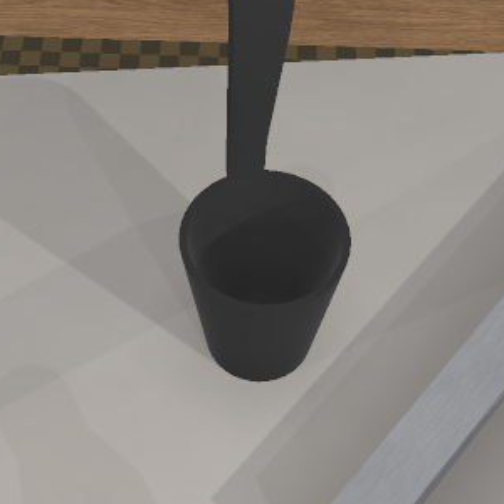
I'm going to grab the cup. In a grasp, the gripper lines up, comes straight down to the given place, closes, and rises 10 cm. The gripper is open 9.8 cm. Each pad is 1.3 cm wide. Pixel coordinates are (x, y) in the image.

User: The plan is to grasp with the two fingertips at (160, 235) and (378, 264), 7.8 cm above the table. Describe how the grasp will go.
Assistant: It's held firmly, and lifts cleanly.
